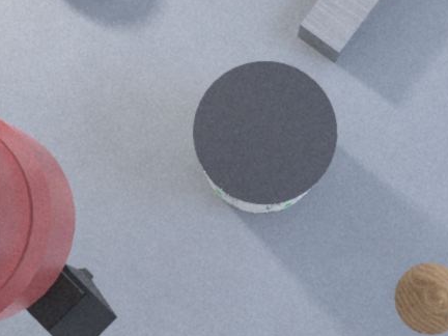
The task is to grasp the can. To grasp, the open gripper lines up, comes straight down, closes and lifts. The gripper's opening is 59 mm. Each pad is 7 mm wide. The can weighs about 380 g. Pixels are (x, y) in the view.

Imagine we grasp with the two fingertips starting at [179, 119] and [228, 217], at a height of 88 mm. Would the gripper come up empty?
Yes.
